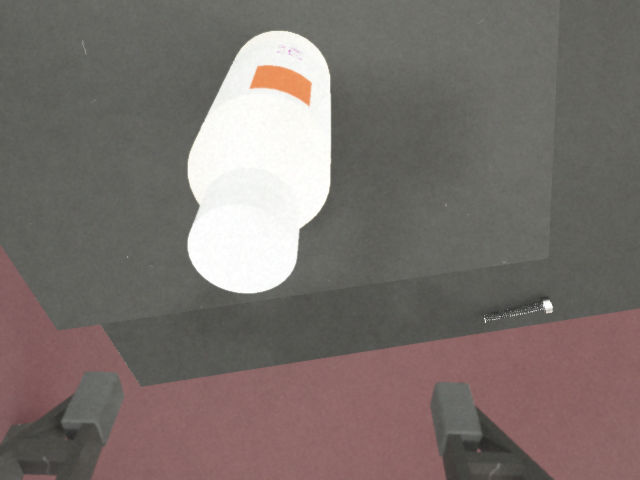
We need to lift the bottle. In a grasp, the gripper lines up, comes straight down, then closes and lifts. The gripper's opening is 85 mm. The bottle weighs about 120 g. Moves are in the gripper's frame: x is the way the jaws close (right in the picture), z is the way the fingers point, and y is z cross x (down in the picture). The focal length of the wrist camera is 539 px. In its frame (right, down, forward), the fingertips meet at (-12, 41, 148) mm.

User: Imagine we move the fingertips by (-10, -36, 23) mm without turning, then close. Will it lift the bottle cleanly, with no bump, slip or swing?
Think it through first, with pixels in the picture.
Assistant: Open fingertips: (88, 227) and (402, 237)
Their height above the table: 122 mm
Way in: clear.
The fingers overlap it by 9 mm from their tips.
Width at the pads: 27 mm
Once gripped, the pads press on it head-on.
Weight: about 120 g
Center of mass: (269, 133), 1 mm horizontally from the middle of where it's gripped
The pads can hold that.
Answer: Yes

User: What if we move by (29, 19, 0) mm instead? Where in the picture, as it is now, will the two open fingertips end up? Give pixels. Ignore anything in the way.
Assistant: (233, 431) and (521, 440)

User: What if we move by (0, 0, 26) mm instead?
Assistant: (148, 318) and (419, 327)

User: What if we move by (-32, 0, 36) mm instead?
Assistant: (59, 295) and (317, 303)
